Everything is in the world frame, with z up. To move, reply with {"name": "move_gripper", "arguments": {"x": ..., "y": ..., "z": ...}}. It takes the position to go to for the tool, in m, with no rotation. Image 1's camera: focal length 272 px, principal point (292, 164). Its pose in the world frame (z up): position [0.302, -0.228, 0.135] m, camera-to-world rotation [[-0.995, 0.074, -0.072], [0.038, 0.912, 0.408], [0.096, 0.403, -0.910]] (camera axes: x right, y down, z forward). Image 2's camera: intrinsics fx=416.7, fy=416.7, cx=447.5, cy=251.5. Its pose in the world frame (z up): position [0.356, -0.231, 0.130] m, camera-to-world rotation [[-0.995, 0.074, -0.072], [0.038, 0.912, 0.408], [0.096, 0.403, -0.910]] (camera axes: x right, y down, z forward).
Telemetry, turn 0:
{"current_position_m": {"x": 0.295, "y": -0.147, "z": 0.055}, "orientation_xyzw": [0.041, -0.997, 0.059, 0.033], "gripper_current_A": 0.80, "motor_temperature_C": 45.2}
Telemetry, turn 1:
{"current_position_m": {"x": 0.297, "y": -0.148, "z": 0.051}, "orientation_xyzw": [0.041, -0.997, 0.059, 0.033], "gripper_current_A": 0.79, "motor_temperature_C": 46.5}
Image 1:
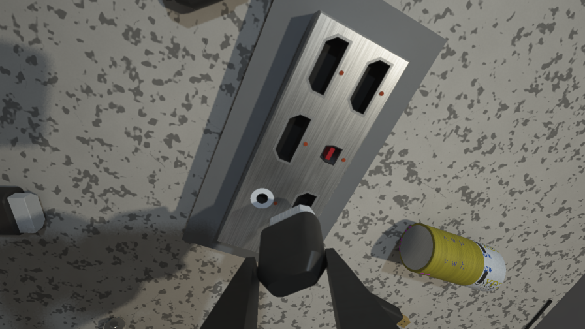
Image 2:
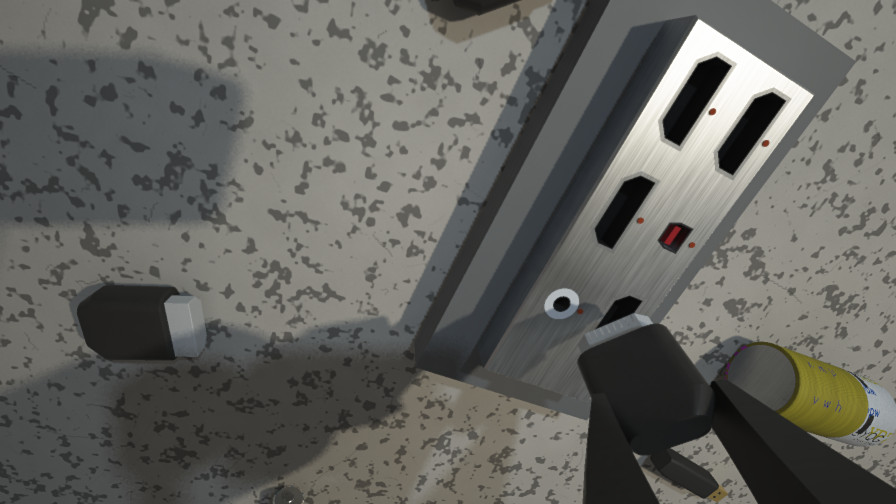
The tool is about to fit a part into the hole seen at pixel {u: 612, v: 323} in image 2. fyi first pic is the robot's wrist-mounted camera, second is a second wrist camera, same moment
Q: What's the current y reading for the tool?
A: -0.148 m
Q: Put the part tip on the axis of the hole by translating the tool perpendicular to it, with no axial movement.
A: {"name": "move_gripper", "arguments": {"x": 0.291, "y": -0.143, "z": 0.051}}
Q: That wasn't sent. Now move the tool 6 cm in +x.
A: {"name": "move_gripper", "arguments": {"x": 0.357, "y": -0.148, "z": 0.051}}
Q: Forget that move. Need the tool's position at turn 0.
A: {"x": 0.295, "y": -0.147, "z": 0.055}
